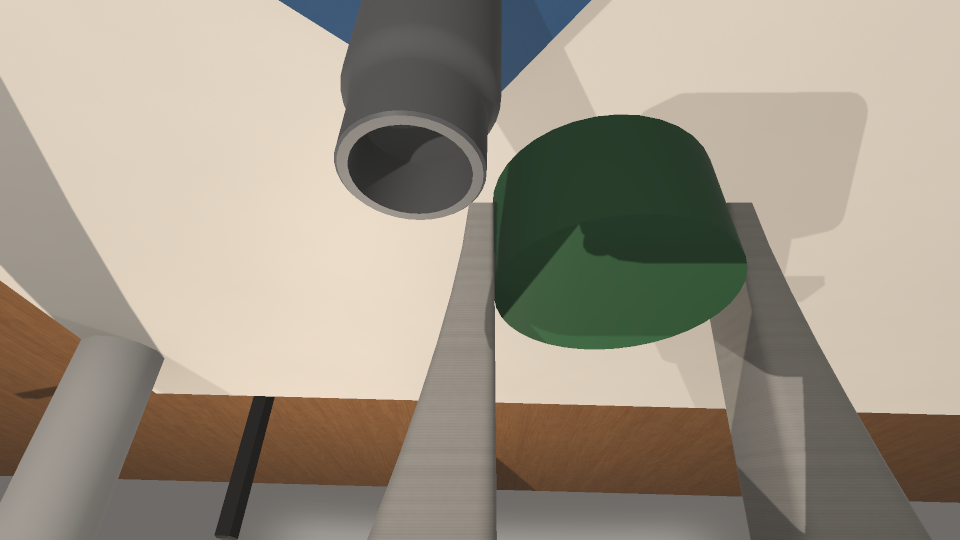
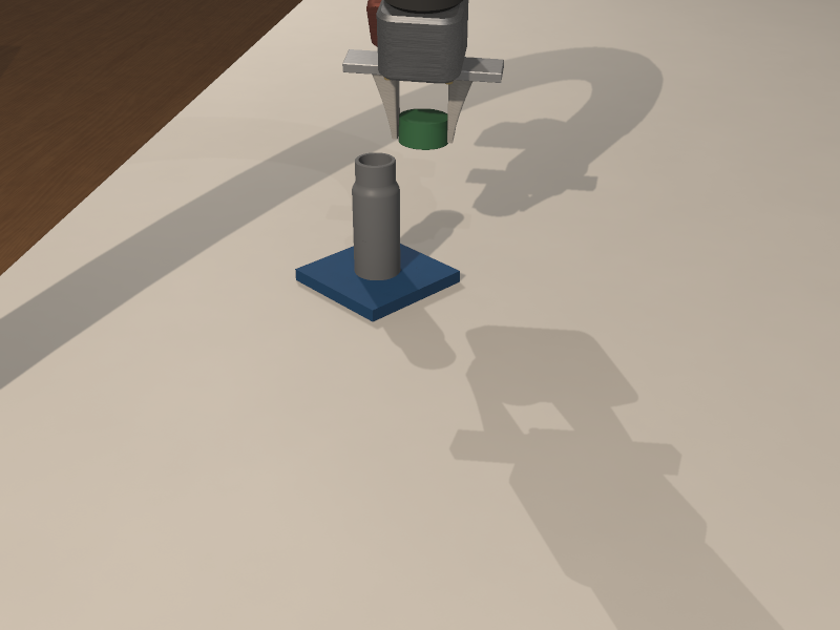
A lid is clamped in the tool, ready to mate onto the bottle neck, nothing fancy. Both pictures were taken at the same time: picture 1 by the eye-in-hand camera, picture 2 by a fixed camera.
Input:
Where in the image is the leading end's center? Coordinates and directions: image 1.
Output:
(599, 200)
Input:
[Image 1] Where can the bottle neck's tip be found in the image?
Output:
(410, 173)
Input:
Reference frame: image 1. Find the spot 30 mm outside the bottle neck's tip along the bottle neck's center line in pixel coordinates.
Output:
(387, 337)
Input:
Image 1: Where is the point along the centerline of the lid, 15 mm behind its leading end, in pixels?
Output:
(614, 288)
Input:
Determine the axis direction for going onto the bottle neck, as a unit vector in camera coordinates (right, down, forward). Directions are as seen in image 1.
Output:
[0.02, -0.82, 0.57]
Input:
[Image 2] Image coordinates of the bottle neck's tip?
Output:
(375, 159)
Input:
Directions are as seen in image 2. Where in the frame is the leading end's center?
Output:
(423, 141)
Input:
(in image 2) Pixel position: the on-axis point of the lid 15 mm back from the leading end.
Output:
(424, 117)
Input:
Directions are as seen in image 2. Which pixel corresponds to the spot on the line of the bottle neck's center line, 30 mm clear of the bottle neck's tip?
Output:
(374, 112)
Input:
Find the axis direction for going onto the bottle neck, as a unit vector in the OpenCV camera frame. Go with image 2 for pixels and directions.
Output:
[0.00, 0.87, 0.49]
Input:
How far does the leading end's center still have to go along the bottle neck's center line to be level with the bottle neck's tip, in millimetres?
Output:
11 mm
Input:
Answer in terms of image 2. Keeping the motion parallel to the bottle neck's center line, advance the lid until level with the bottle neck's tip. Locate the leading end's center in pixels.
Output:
(423, 158)
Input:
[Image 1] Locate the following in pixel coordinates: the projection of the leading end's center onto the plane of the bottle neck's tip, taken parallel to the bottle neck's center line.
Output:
(592, 147)
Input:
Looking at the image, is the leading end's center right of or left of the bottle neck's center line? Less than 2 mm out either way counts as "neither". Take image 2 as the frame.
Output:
Right
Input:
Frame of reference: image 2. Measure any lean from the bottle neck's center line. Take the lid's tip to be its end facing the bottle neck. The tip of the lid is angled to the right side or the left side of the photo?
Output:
It is angled to the left side.
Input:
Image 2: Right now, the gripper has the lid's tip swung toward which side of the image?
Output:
Left
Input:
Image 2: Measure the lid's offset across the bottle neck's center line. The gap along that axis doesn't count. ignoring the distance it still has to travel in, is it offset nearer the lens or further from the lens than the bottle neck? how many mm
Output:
further from the lens, 2 mm
